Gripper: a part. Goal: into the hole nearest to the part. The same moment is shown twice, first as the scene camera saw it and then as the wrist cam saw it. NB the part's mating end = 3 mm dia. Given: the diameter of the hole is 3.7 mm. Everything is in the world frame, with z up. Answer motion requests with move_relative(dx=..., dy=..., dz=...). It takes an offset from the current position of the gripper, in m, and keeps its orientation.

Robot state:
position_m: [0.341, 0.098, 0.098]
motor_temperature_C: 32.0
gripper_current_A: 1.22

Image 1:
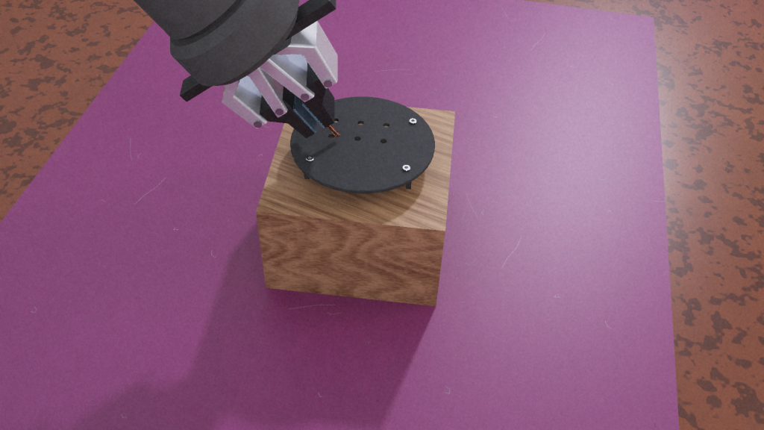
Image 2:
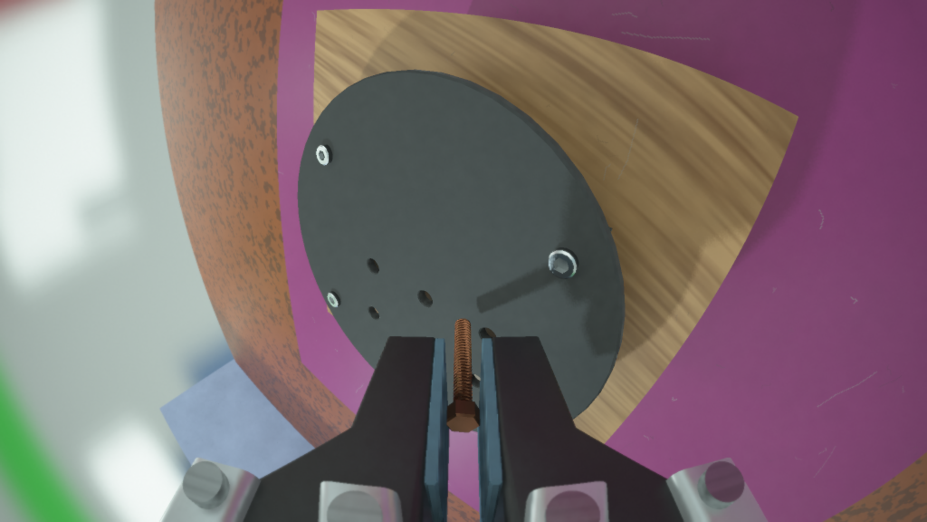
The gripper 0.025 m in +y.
move_relative(dx=0.000, dy=0.025, dz=0.000)
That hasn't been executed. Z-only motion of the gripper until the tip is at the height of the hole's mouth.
move_relative(dx=0.000, dy=0.000, dz=-0.003)
